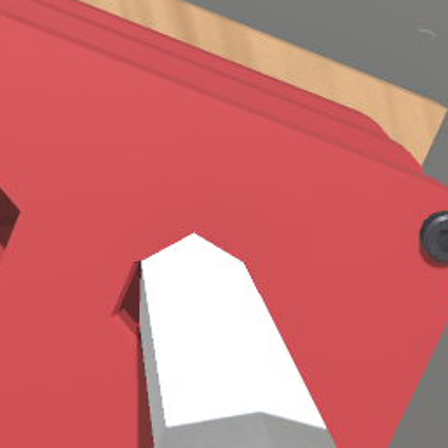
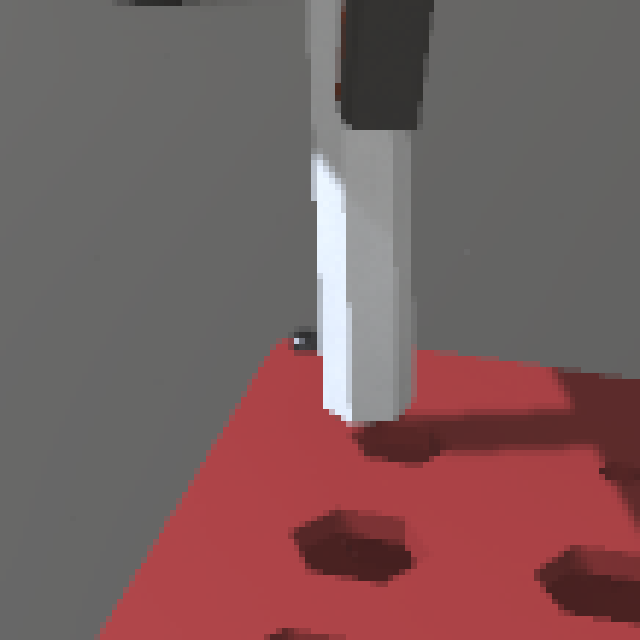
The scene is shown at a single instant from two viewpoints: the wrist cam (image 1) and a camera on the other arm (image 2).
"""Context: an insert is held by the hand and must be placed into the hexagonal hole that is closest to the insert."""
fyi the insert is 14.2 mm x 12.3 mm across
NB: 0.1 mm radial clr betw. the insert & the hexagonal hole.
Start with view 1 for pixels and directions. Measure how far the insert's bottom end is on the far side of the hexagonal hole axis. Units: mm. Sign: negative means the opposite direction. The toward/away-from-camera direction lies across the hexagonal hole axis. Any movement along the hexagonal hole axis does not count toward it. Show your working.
View 1: tip at (191, 290), hexagonal hole at (173, 308)
View 2: tip at (368, 405), hexagonal hole at (400, 440)
Let g be the gap along the axis, d the offset away from view 1's camera, and s the offset to the right in view 1
s ≈ 2.5 mm
In view 1 it looks -1.9 mm out along the axis: 0.46 g + 0.89 d - 0.02 s = -1.9
In view 2 it looks 5.0 mm out along the axis: 0.88 g + 0.17 d + 0.45 s = 5.0
Solving: g = 5.3 mm, d = -4.8 mm
=> -4.8

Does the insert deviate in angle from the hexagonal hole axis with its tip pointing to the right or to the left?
left

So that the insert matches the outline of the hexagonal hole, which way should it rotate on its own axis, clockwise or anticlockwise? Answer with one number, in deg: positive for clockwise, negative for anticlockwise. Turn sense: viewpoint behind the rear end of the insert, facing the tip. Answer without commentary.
20

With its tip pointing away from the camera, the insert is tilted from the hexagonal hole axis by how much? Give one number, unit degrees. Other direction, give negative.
4
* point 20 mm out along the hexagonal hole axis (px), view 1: (182, 400)
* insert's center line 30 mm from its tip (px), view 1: (229, 422)
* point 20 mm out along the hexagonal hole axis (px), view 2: (410, 323)
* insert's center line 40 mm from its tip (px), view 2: (362, 157)
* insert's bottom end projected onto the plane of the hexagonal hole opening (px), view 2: (366, 436)
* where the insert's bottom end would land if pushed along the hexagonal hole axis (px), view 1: (188, 270)

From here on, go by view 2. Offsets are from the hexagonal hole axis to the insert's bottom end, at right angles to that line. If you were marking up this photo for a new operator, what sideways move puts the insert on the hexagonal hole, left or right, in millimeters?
Right, 5.4 mm

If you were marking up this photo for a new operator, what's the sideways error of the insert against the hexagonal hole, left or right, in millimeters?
Left, 5.4 mm

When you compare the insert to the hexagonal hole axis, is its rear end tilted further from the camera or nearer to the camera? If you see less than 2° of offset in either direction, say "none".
none

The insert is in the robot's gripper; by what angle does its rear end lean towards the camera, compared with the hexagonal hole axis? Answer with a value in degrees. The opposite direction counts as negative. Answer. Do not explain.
-1
